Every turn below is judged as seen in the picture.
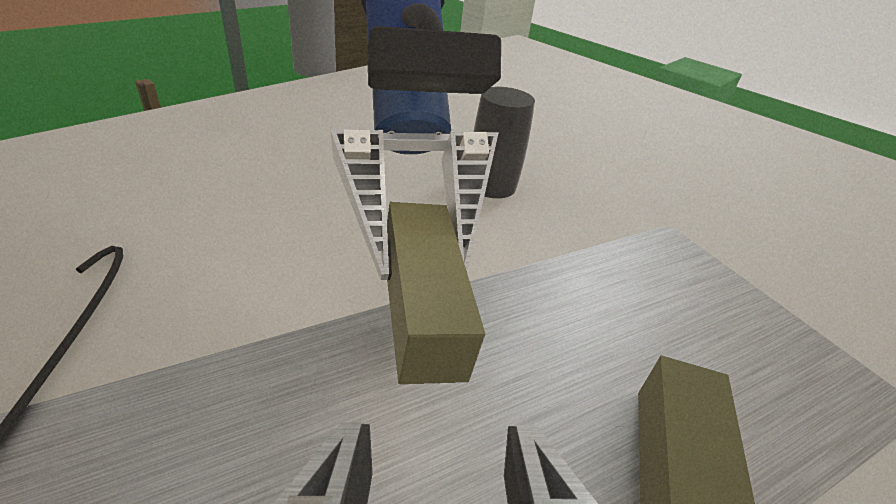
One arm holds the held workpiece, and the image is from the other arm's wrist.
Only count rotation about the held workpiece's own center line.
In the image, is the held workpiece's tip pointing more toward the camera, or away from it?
Toward

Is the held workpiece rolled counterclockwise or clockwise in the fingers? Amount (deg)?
5 deg clockwise
